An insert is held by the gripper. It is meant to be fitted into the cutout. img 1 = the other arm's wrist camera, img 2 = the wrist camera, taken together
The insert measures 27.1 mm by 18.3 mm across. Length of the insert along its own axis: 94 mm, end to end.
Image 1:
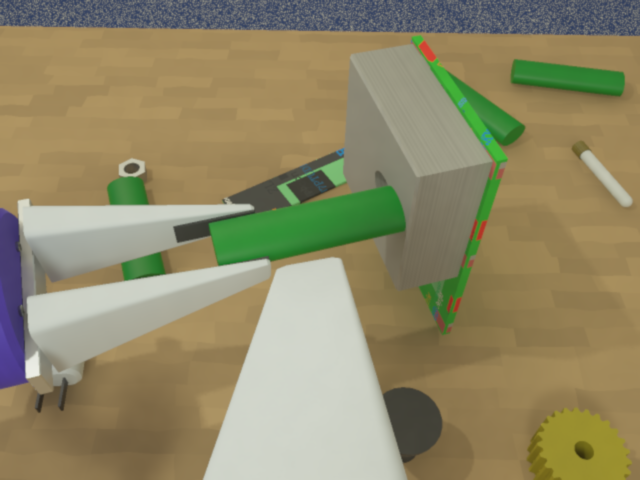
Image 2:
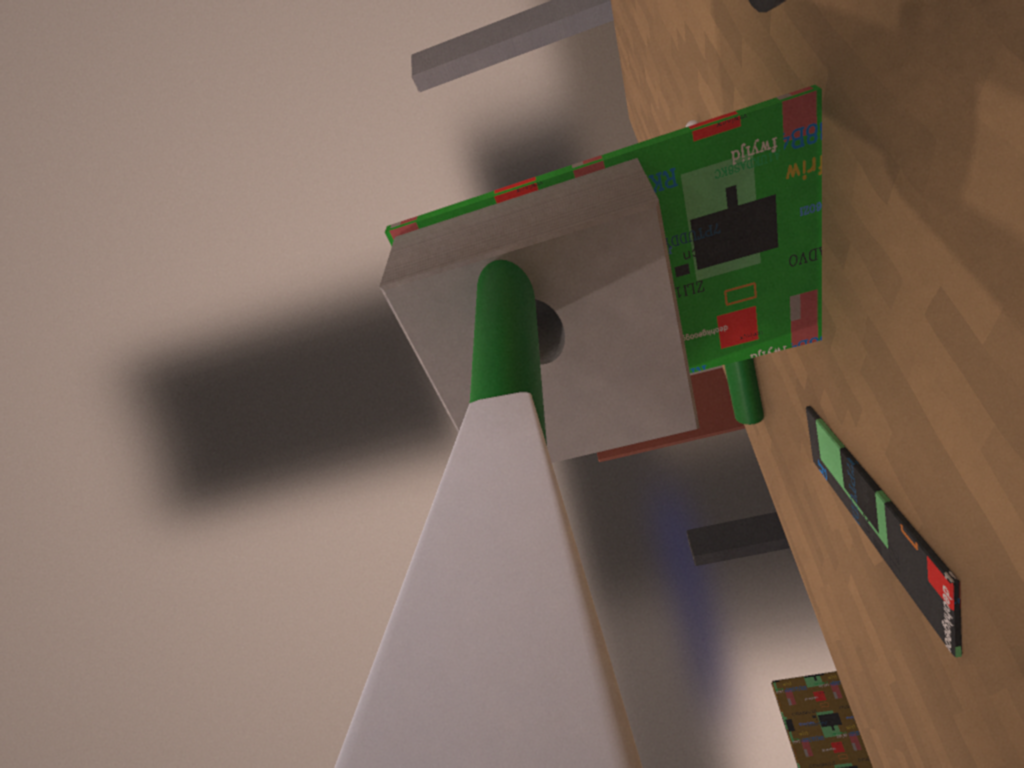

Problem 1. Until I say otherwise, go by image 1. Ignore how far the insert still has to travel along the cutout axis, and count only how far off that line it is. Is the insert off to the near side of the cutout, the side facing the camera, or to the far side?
near
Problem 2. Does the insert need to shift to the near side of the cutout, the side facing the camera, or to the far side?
far
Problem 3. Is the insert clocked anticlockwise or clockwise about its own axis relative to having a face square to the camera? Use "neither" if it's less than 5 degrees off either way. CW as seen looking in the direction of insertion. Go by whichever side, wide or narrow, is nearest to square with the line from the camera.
anticlockwise
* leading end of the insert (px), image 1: [396, 208]
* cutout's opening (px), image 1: [383, 192]
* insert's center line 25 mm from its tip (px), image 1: [349, 218]
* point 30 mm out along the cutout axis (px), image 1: [330, 203]
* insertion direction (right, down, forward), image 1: [0.96, -0.21, 0.19]
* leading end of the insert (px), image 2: [506, 296]
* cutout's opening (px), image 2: [536, 332]
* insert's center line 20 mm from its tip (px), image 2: [506, 331]
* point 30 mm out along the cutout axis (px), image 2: [540, 389]
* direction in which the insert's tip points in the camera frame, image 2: [-0.01, -0.63, 0.77]
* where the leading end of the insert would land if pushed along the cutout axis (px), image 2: [506, 296]
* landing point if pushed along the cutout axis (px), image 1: [396, 208]
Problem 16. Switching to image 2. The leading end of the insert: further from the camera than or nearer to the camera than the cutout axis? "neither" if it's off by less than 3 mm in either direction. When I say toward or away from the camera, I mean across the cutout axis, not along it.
nearer
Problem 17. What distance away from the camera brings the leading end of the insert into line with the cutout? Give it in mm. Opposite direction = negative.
14.8
